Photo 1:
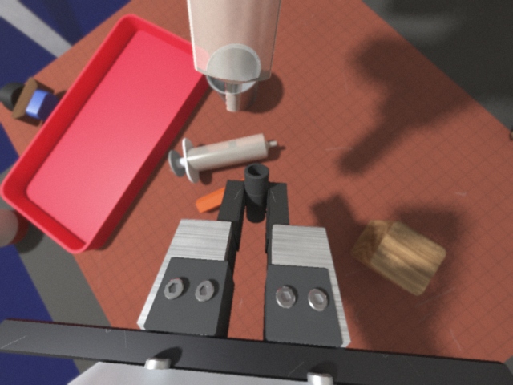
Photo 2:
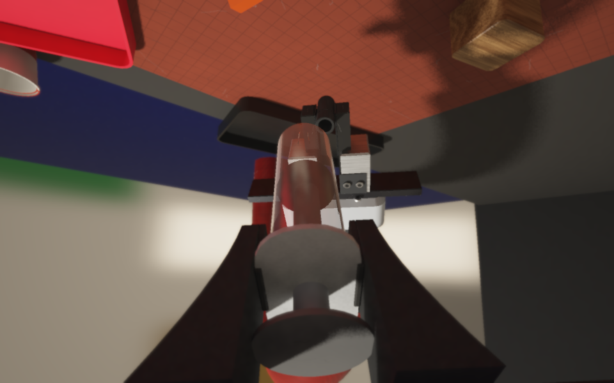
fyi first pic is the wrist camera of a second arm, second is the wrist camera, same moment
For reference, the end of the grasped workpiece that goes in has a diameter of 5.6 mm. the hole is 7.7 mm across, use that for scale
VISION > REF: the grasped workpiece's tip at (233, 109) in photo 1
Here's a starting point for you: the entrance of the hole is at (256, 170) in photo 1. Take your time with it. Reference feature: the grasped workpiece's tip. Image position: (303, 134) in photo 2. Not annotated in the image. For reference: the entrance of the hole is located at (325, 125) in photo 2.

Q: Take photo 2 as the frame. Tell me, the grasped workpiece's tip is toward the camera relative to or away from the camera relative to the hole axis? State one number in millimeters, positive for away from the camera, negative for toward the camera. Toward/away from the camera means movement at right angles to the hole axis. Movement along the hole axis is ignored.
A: -4.8
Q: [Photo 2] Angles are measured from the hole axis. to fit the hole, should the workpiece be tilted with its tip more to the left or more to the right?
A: right
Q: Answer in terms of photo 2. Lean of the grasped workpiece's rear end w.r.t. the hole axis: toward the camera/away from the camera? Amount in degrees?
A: toward, 1 degree
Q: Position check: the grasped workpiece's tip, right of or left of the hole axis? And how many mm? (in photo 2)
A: left, 10.6 mm
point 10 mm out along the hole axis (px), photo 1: (257, 148)
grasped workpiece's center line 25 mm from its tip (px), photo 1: (235, 10)
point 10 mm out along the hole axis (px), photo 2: (324, 134)
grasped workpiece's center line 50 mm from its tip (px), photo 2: (306, 199)
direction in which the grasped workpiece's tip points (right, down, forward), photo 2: [-0.03, -0.61, 0.79]
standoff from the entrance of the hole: 21.5 mm
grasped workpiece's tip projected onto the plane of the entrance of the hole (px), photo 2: (306, 115)
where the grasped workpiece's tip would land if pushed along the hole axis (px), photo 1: (236, 159)
